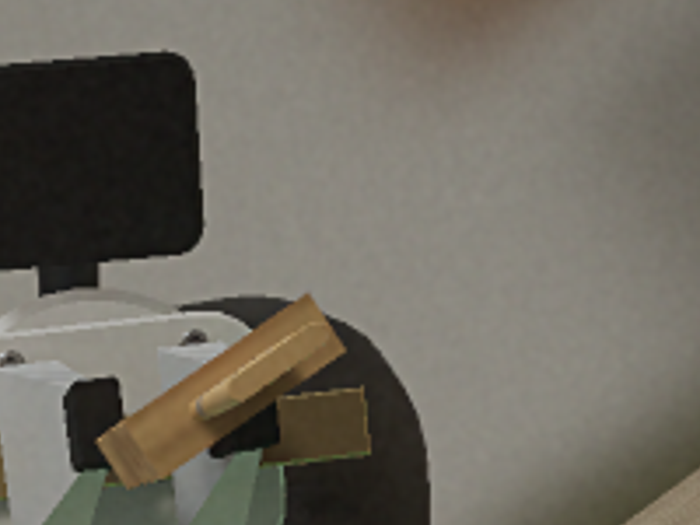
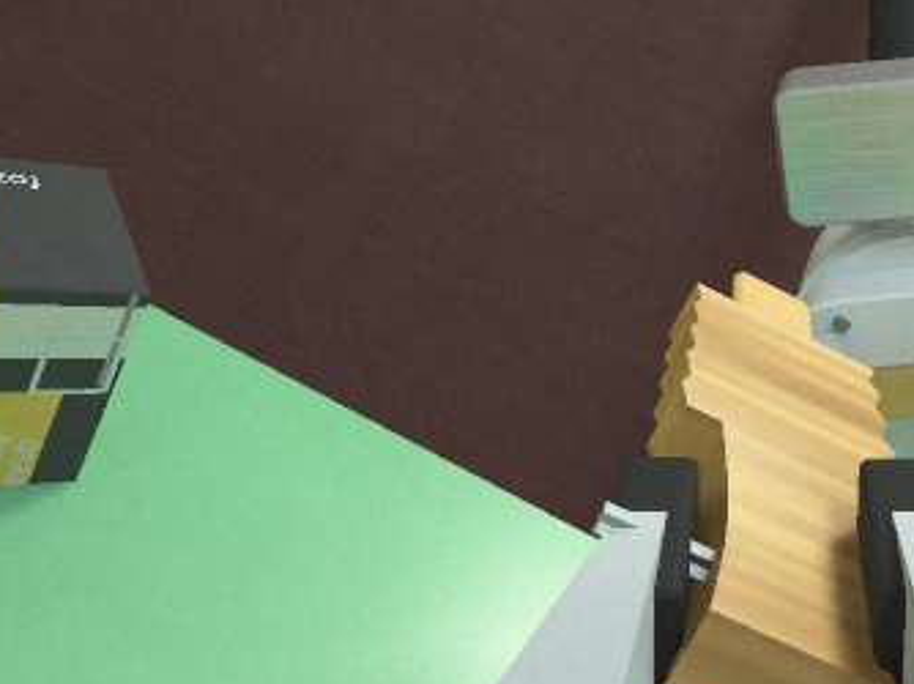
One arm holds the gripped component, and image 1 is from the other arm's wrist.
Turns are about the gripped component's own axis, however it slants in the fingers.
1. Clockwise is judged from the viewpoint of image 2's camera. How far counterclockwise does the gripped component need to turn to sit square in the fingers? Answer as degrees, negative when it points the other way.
27
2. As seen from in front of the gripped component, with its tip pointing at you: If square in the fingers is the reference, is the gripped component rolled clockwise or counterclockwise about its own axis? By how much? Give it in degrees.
counterclockwise, 27 deg
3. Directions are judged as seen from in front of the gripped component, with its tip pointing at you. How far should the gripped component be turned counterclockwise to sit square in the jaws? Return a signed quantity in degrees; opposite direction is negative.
-27
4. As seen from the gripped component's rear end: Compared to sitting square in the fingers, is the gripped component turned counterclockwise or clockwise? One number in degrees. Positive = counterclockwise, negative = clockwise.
-27
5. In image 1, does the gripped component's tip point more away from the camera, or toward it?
toward
